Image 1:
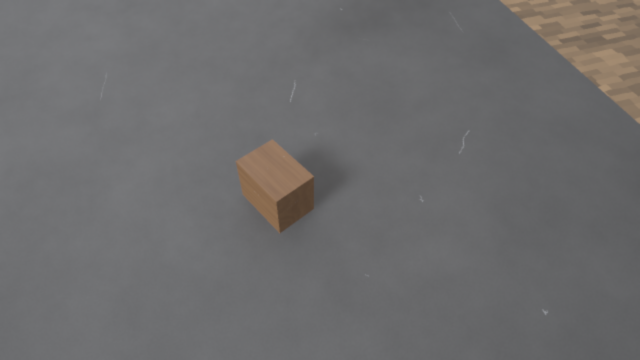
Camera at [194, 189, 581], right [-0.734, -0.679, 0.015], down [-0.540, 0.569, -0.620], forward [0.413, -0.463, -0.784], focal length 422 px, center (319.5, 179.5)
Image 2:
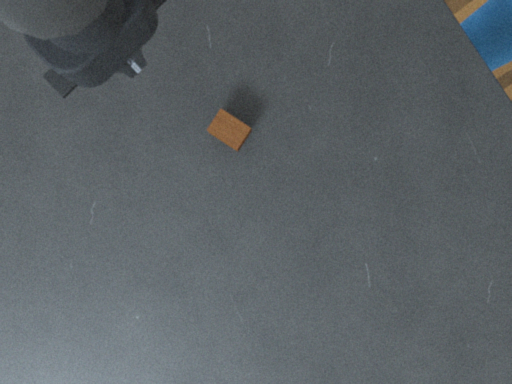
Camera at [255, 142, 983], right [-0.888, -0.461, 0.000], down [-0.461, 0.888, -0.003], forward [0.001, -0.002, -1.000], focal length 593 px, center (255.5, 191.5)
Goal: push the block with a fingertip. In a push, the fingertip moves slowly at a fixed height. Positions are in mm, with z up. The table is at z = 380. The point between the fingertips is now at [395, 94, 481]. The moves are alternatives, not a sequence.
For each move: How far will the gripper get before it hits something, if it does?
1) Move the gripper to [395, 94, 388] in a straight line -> All the way
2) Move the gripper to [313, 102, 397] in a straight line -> About 102 mm
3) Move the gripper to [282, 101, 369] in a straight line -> About 102 mm
